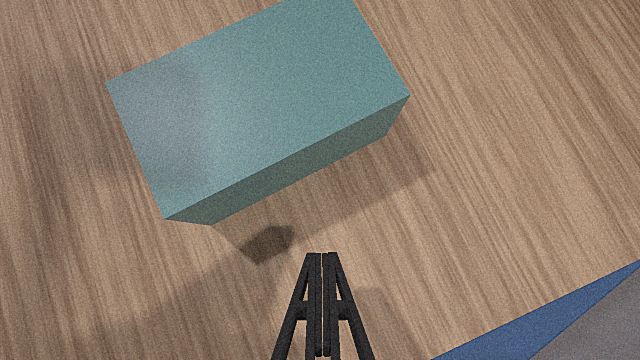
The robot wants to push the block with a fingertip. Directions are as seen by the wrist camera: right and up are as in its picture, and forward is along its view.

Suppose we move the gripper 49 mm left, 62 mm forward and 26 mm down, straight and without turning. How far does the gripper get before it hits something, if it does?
About 49 mm

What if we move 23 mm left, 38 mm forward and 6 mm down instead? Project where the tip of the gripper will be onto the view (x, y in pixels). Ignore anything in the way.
(271, 251)

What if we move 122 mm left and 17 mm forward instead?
(15, 247)

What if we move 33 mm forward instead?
(321, 239)

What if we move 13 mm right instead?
(358, 257)
